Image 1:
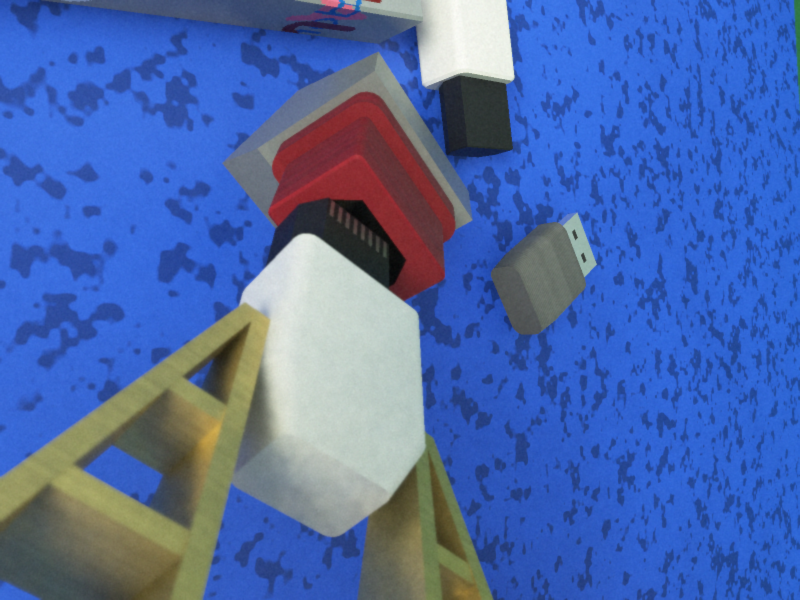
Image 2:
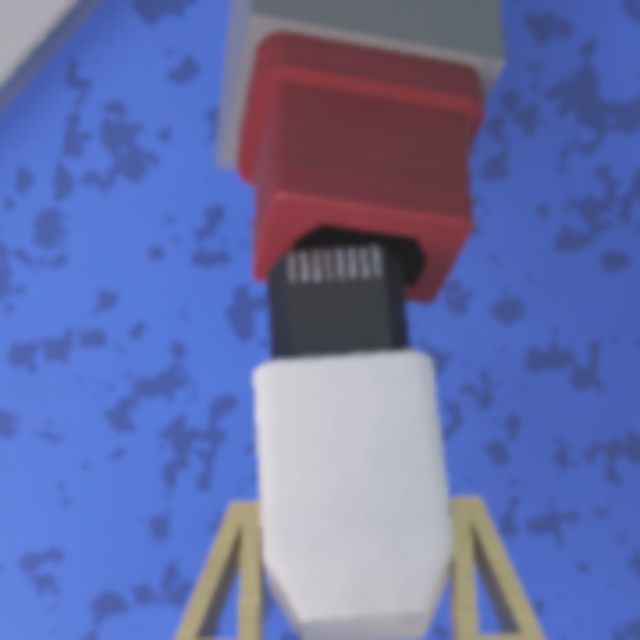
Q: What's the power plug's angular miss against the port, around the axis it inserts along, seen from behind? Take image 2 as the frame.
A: 14.2 degrees counterclockwise

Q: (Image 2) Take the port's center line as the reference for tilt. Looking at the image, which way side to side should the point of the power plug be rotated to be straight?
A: Right

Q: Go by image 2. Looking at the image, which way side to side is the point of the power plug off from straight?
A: Left

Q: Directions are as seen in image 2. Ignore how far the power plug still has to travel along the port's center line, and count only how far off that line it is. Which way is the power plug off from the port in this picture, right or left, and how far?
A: Left, 2.8 mm

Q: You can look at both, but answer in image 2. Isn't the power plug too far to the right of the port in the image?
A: No

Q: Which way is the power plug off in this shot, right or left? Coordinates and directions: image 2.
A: It's off to the left.
